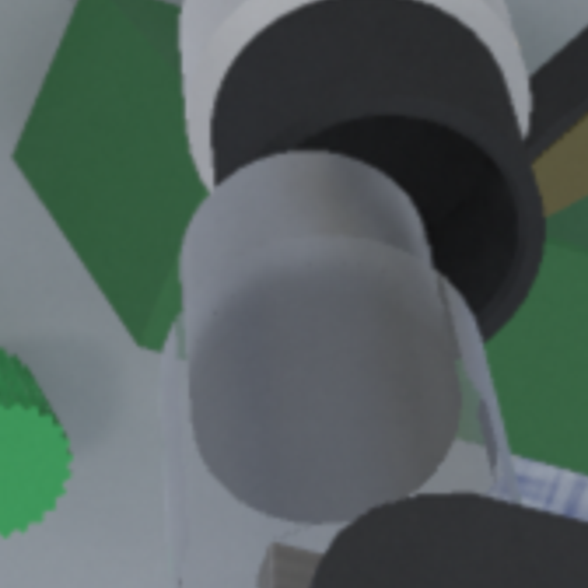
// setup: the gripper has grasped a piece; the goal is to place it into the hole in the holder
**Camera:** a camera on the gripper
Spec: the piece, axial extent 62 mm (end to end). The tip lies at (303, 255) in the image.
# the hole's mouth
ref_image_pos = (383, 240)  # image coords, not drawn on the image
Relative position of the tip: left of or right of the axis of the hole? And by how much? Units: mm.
5.2 mm left
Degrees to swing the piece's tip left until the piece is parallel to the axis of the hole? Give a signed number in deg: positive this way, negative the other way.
0
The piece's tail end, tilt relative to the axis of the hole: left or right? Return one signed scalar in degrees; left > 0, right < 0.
0
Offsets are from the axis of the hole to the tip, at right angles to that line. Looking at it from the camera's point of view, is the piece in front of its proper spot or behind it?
front
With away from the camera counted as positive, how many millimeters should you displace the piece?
2.6 mm
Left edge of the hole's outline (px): (248, 263)
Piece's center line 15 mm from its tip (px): (325, 398)
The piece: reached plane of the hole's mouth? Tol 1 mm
No
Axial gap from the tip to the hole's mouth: 4.1 mm
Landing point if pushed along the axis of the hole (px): (298, 219)
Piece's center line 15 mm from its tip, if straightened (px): (324, 401)
